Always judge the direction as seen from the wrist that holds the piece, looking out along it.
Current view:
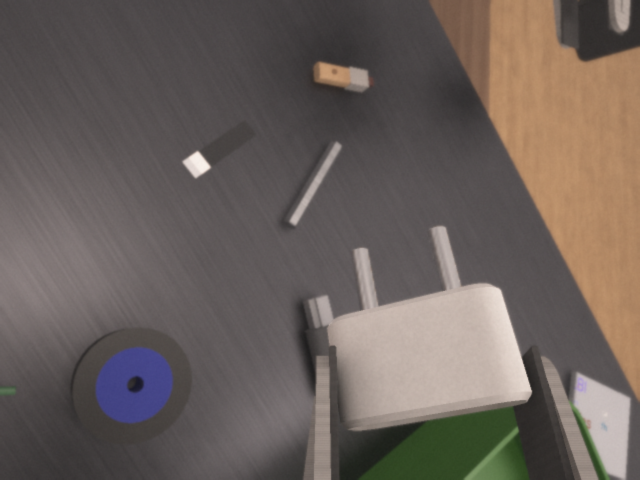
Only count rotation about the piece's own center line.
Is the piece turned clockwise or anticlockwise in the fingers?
anticlockwise
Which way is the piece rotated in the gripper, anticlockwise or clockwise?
anticlockwise
